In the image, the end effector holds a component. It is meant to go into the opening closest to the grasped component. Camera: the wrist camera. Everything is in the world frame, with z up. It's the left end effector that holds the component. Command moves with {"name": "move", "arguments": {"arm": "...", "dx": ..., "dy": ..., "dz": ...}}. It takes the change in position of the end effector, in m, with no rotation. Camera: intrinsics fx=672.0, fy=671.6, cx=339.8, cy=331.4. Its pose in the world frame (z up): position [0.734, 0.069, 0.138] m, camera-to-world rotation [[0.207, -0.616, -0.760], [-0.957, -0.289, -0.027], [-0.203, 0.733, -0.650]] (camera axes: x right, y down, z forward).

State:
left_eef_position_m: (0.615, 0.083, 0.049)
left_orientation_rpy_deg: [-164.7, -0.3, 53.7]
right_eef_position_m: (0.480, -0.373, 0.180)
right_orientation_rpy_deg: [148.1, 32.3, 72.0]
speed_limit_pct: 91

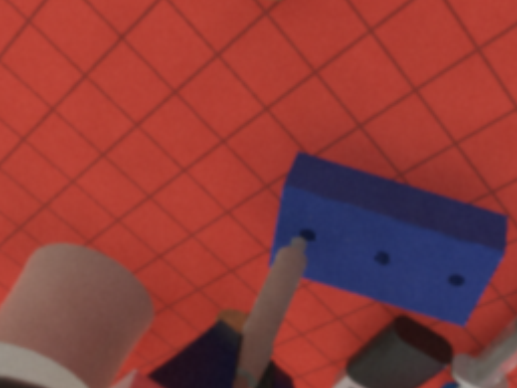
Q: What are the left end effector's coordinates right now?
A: (0.615, 0.083, 0.049)
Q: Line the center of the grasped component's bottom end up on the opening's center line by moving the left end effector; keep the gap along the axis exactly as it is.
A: {"name": "move", "arguments": {"arm": "left", "dx": 0.003, "dy": -0.002, "dz": 0.000}}
